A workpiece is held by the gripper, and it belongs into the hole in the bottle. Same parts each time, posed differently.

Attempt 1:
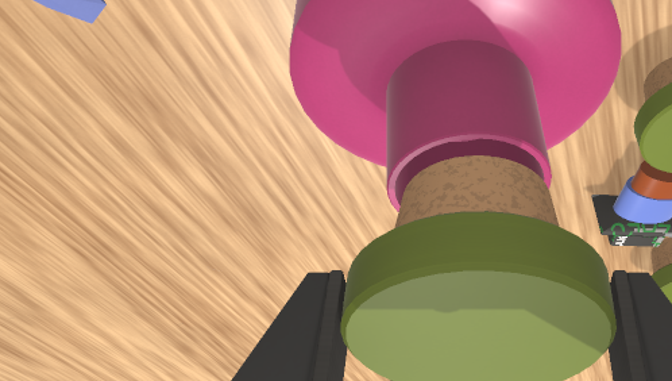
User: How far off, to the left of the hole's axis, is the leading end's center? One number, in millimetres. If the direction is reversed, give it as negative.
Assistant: -1.1
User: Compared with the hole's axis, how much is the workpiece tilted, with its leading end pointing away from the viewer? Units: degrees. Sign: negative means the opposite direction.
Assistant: 2
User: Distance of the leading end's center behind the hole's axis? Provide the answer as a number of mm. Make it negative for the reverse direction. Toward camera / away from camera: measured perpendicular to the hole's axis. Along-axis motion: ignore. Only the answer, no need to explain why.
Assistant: -11.5
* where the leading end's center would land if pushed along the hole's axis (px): (471, 154)
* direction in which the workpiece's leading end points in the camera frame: [0.00, -0.71, 0.70]

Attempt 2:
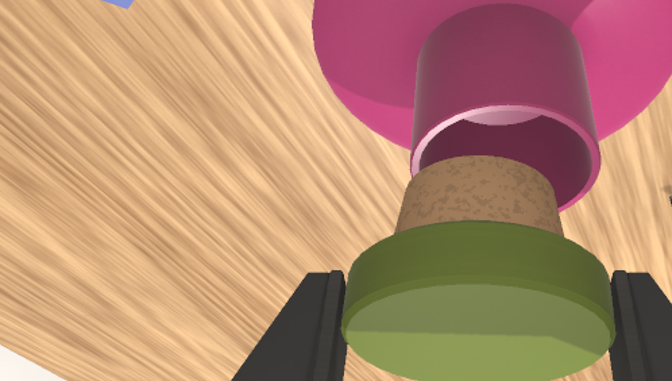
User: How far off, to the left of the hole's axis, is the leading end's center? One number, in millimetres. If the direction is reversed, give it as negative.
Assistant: 5.2
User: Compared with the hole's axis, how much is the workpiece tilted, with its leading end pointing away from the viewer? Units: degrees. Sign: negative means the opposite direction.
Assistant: -4
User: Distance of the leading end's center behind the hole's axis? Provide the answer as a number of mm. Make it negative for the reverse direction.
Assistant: 5.5
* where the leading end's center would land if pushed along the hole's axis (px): (479, 189)
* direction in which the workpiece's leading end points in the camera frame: [0.02, -0.76, 0.64]

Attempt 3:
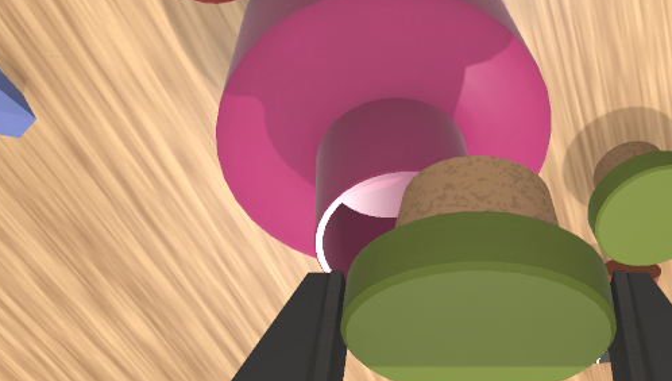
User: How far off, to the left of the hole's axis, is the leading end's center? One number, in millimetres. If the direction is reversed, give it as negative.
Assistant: -16.4
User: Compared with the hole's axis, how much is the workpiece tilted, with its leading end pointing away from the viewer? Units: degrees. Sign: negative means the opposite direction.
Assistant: -13
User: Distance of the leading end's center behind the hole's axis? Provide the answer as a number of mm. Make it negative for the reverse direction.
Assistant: -10.7
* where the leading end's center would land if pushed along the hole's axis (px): (471, 186)
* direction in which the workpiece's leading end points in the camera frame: [0.00, -0.71, 0.70]

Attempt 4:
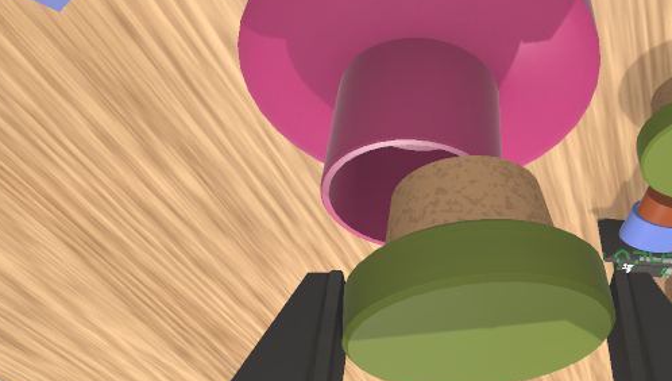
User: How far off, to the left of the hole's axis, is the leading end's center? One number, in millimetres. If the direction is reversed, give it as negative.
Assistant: -10.8
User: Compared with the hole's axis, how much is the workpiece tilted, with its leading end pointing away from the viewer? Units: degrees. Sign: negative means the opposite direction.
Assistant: -4
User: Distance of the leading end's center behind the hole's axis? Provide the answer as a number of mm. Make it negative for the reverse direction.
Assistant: -3.3
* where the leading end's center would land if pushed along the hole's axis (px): (466, 191)
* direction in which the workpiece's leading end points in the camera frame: [-0.09, -0.76, 0.65]

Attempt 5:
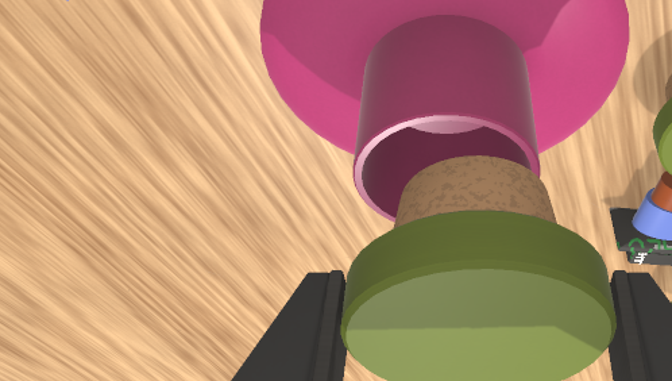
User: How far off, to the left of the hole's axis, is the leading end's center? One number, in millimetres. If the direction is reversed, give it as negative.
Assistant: -5.4
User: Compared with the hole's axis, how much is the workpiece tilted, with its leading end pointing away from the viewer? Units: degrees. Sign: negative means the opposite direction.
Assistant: 1
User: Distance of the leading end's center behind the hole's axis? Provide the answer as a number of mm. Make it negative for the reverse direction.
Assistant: 4.5
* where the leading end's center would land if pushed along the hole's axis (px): (474, 192)
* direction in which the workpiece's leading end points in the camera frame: [-0.02, -0.70, 0.71]

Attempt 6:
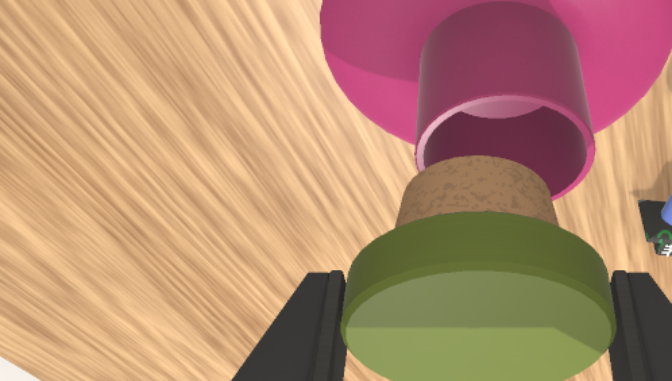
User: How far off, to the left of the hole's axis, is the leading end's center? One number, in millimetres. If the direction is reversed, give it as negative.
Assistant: 6.1
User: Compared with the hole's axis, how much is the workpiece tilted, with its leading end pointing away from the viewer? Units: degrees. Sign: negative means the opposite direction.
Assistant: 0
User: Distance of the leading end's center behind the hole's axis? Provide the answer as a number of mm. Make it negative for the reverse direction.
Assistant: 2.8
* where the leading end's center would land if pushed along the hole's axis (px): (475, 168)
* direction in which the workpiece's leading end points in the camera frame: [0.00, -0.71, 0.70]

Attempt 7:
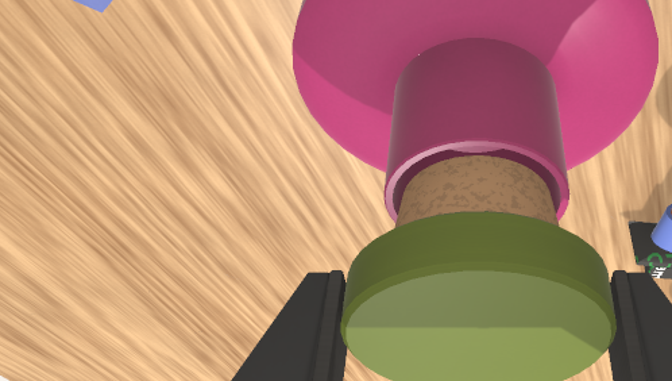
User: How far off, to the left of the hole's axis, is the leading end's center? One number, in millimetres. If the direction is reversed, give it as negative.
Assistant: 0.0
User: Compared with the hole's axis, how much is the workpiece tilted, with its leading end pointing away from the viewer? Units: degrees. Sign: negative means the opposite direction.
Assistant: 0
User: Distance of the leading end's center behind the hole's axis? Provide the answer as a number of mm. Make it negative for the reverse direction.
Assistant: 0.0
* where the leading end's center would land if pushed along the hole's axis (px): (476, 202)
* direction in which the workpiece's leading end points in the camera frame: [0.00, -0.71, 0.70]

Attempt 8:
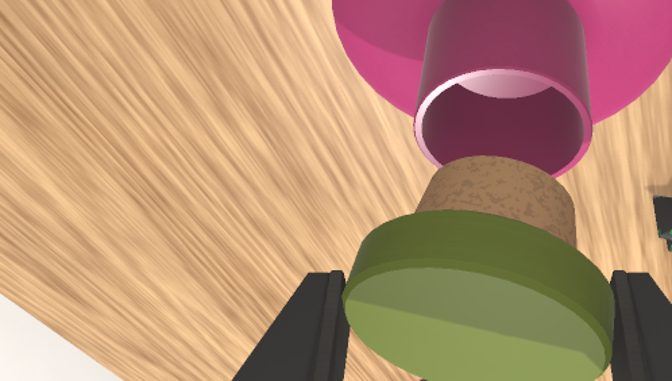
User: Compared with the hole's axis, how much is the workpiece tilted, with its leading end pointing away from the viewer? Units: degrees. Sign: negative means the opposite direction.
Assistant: 0
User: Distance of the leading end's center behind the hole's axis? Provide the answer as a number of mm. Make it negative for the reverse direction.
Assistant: 5.6
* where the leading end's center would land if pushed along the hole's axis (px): (502, 152)
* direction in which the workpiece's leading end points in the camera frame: [0.20, -0.71, 0.68]
